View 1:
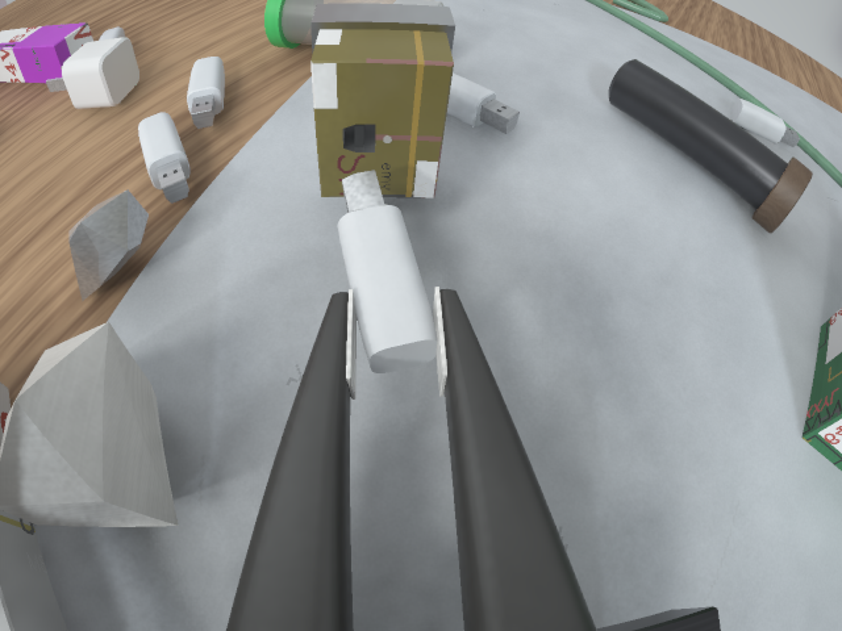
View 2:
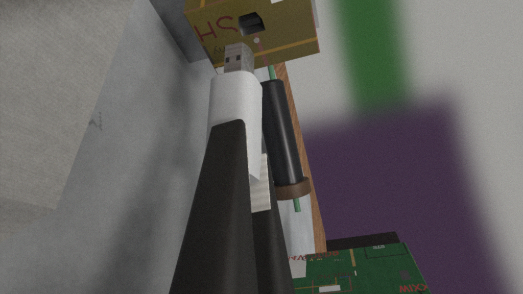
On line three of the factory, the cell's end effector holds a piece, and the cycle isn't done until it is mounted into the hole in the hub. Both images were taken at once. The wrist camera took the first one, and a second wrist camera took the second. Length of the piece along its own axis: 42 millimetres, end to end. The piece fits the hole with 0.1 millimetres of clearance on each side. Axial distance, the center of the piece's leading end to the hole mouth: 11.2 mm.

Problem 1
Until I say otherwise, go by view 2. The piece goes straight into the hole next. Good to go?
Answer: Not yet. Swing the piece's back end 3° right and 14° towards the camera, pivoting on its tip. Twist it 3° clockwise, as seen from its back end. Move the piece 4 mm right and 2 mm towards the camera. Then guide it straight in.
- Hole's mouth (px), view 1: [359, 138]
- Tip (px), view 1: [358, 184]
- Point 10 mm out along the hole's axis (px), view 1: [357, 165]
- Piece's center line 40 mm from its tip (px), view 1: [402, 349]
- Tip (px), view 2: [238, 50]
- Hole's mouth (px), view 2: [250, 24]
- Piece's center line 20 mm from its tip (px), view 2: [235, 107]
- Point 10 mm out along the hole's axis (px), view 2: [251, 43]
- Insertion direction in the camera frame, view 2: [-0.04, -0.83, 0.56]
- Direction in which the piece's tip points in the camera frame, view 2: [0.01, -0.94, 0.35]
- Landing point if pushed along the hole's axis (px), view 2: [238, 28]
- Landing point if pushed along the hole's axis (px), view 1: [360, 153]
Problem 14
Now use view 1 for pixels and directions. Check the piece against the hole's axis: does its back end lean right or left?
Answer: Right
